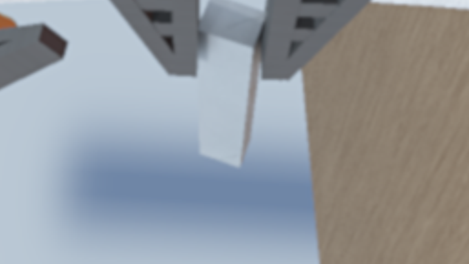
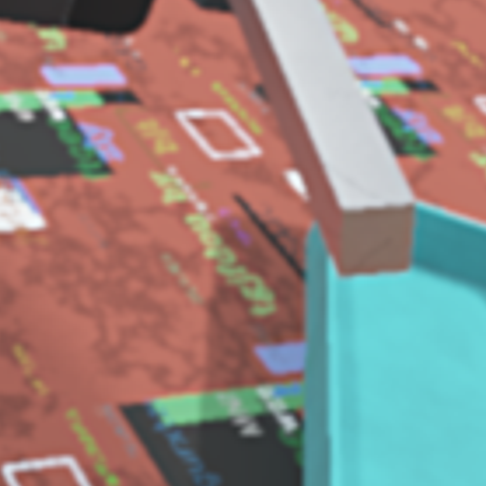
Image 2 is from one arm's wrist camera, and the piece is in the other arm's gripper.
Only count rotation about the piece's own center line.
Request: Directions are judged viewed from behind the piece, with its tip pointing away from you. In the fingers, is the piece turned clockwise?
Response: Yes
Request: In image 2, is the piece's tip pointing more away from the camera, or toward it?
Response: Toward
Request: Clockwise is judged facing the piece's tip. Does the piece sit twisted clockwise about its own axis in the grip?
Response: No
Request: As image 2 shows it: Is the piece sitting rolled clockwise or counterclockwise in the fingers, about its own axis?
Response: Counterclockwise
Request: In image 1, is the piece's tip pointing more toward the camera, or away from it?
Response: Away
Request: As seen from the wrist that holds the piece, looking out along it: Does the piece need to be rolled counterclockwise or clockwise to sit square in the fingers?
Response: Counterclockwise
